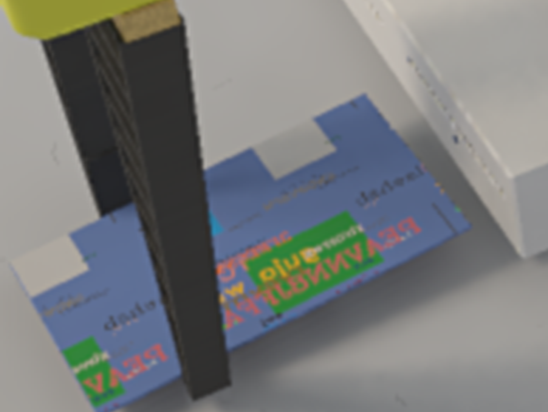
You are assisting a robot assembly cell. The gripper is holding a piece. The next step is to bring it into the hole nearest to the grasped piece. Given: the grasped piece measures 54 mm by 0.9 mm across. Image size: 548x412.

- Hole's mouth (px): [454, 125]
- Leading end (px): [417, 158]
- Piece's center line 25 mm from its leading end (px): [316, 208]
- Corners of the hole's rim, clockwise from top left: [408, 57], [503, 192], [503, 198], [409, 63]
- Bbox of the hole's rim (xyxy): [408, 57, 503, 198]
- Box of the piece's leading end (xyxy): [367, 96, 469, 224]

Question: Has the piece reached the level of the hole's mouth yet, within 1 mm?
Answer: No
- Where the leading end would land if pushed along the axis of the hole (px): [455, 143]

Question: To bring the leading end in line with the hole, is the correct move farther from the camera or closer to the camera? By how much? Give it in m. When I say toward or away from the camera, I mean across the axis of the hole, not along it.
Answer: Hard to tell from this view: somewhere between 0.0080 m closer and 0.0040 m farther. A closer look or another angle would help.

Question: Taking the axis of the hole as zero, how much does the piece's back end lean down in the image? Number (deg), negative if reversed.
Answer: 4

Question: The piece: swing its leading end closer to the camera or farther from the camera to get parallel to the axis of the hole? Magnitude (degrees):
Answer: 1° closer
